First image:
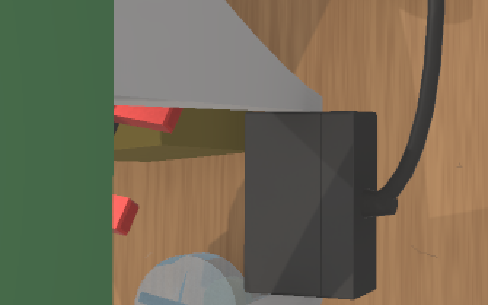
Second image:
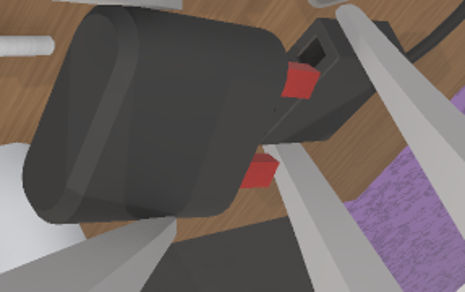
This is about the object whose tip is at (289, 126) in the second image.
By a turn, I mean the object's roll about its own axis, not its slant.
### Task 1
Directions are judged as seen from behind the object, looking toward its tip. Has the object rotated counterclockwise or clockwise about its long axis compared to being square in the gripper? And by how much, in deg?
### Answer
clockwise, 24.8°
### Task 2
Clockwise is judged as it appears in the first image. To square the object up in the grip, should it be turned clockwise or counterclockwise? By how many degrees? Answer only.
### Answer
clockwise, 24.8°
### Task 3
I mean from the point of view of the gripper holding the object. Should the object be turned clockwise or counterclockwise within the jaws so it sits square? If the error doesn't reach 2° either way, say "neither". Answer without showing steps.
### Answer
counterclockwise
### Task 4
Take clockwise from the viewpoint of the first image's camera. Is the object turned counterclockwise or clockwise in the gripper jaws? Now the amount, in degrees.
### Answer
counterclockwise, 24.8°
